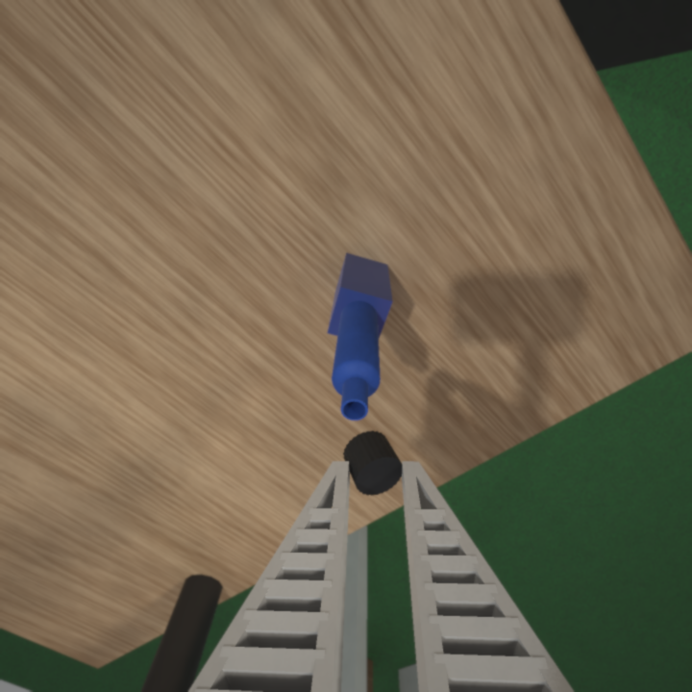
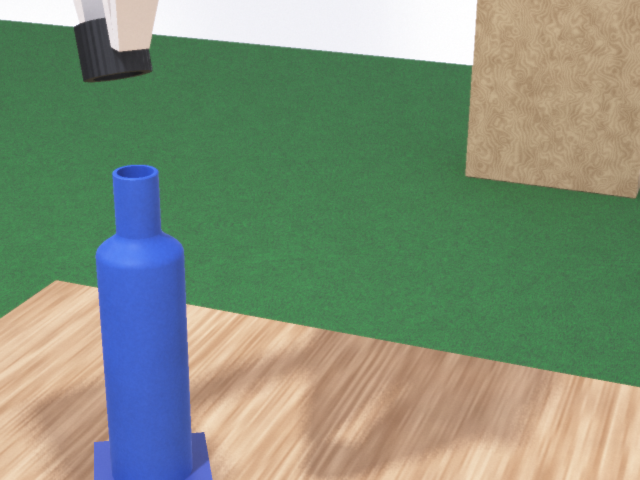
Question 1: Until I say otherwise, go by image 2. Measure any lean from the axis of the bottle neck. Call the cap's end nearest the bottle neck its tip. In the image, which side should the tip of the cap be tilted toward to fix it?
Left

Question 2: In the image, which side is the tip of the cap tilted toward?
Right

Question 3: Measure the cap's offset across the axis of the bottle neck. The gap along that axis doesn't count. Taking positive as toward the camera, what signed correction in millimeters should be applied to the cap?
+3.8 mm

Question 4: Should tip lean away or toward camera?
away

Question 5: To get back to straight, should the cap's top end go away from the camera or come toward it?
Toward

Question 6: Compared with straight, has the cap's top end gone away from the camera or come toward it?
Away

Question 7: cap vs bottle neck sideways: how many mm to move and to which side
2.5 mm, right

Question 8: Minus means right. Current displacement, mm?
2.5 mm
